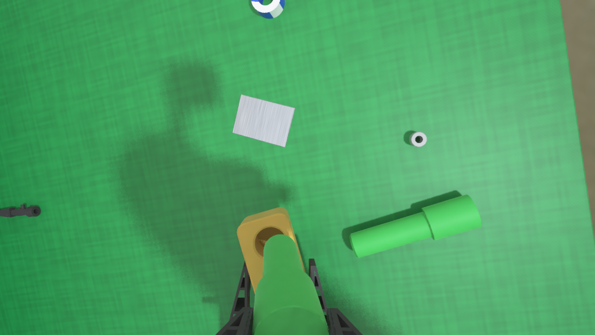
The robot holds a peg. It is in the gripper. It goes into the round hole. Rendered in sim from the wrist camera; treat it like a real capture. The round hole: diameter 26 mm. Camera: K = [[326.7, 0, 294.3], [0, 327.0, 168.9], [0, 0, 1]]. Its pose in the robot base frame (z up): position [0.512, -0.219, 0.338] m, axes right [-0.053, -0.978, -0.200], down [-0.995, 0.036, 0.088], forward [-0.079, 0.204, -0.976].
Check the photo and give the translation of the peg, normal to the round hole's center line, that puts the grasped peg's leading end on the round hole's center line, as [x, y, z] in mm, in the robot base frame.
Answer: [-0.5, 8.0, 1.9]
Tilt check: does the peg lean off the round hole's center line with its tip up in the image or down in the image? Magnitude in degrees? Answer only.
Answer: Up, 3 degrees
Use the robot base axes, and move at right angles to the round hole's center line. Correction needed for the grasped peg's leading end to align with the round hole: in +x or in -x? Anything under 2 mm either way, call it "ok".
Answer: ok
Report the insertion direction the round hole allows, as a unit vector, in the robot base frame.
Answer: [-0.05, 0.22, -0.97]
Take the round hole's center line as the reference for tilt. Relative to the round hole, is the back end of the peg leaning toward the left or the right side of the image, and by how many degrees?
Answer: Toward the right side, 3 degrees
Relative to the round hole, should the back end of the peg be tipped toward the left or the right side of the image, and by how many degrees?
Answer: Toward the left side, 3 degrees
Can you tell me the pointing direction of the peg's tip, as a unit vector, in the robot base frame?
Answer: [0.00, 0.28, -0.96]
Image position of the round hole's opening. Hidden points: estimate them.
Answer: (270, 243)
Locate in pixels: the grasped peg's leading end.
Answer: (280, 249)
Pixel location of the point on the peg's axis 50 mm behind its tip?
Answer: (283, 276)
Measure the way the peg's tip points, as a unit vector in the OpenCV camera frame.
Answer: [-0.08, -0.08, 0.99]
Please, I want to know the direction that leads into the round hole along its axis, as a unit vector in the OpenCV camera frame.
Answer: [-0.02, -0.03, 1.00]
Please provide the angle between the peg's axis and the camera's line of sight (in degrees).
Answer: 18 degrees
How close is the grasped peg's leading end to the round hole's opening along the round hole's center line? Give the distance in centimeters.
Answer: Unclear when looking along the axis: probably 0 to 2.5 cm. A look from the side would settle it.
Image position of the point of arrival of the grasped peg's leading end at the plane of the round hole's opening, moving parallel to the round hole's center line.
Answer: (280, 242)
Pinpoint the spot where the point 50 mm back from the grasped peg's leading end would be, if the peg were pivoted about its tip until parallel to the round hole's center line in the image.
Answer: (278, 273)
